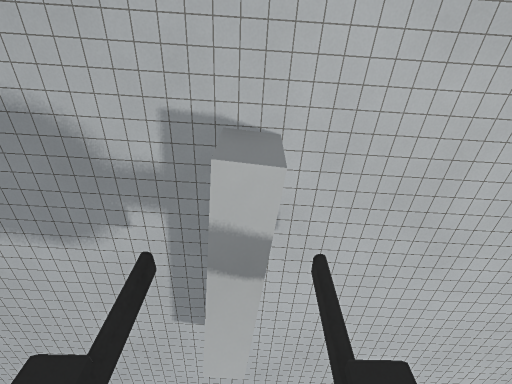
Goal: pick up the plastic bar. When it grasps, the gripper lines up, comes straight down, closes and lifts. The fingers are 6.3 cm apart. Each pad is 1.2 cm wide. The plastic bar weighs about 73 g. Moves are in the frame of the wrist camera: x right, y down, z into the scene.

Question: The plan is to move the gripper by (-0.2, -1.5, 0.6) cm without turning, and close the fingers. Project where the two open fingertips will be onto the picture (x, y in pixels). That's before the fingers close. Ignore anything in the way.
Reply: (155, 223) and (304, 225)

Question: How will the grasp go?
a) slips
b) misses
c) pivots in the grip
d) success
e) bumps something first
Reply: d
